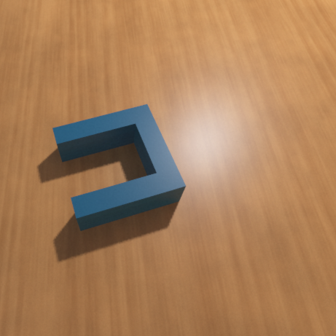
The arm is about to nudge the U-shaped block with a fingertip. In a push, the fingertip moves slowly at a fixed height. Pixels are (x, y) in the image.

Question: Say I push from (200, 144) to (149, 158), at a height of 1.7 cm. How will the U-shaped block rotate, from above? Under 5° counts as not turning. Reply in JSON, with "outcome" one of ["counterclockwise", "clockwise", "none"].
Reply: {"outcome": "none"}
